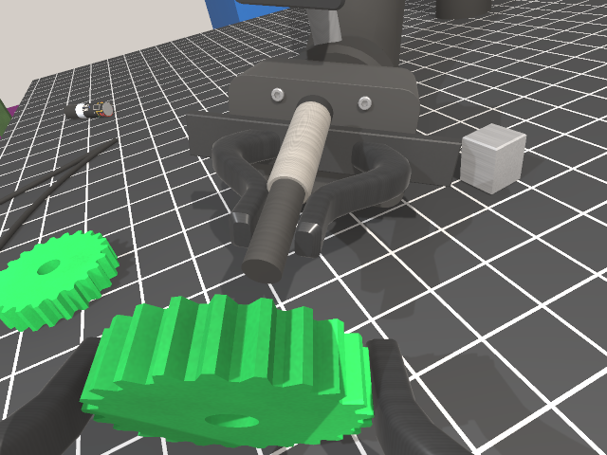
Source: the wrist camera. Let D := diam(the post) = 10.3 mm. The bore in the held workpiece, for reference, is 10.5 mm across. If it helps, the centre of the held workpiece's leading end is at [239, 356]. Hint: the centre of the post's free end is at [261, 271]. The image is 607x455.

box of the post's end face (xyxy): [241, 259, 281, 283]
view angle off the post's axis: 58 deg
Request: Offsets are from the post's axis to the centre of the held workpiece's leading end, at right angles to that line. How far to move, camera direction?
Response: 1.4 mm toward the camera.
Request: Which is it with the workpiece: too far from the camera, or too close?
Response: Too far from the camera, 1.4 mm.
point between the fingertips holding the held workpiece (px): [241, 353]
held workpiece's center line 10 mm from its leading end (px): [233, 406]
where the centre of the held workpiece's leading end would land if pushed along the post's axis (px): [265, 276]
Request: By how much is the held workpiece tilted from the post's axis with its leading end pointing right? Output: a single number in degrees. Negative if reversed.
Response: -11
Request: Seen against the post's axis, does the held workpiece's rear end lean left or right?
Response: right
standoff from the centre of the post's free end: 21.1 mm
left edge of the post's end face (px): [241, 265]
